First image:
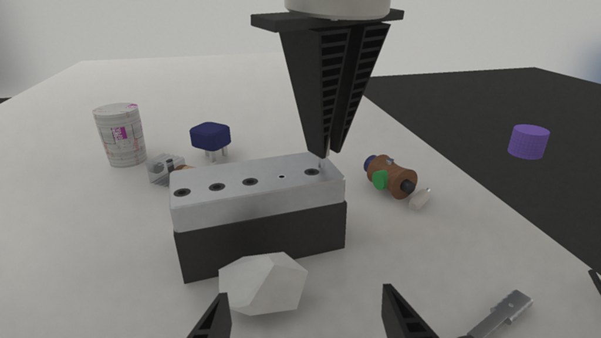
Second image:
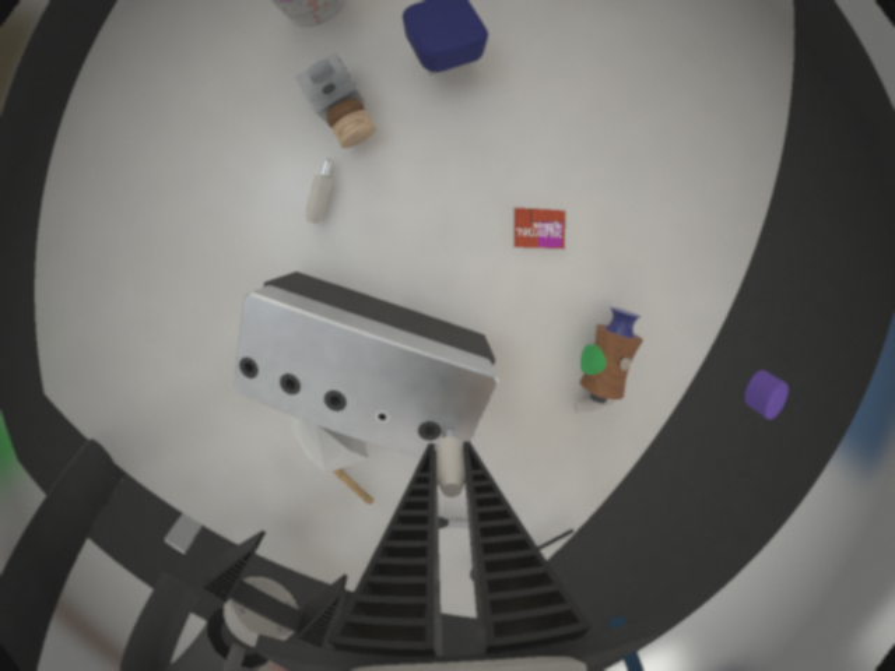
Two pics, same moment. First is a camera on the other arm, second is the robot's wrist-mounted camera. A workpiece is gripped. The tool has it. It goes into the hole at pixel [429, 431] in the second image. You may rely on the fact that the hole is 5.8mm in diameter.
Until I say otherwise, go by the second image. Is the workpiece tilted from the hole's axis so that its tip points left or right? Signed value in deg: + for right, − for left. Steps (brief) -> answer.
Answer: Tip at x=448, y=433
30 mm back along its center line: x=450, y=475
If it were straight, that would be at x=450, y=475
The difference has a component of 0.4 px right
At about 2.52 px/mm, that's 0.4 / 2.52 = 0.2 mm
Its back end leans asin(0.2 / 30) = 0° that way
=> 0
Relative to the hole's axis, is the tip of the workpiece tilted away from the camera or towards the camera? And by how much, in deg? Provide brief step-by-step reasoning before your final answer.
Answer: Tip at x=448, y=433
30 mm back along its center line: x=450, y=475
If it were straight, that would be at x=450, y=475
The difference has a component of 0.3 px away from the camera
At about 1.84 px/mm, that's 0.3 / 1.84 = 0.2 mm
Its back end leans asin(0.2 / 30) = 0° that way
=> 0 degrees
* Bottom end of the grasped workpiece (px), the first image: x=321, y=167
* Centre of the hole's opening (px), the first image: x=311, y=171
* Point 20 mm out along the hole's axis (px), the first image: x=311, y=147
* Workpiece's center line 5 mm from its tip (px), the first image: x=321, y=161
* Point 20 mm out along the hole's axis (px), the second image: x=428, y=456
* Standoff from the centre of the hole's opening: 1.3 mm
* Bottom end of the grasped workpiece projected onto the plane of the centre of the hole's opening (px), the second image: x=448, y=432
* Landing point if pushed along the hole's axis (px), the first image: x=321, y=168
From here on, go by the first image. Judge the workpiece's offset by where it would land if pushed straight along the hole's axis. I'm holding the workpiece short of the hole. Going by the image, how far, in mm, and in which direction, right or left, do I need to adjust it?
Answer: 7.3 mm, left
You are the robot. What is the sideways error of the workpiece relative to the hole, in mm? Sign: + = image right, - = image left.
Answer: +7.3 mm
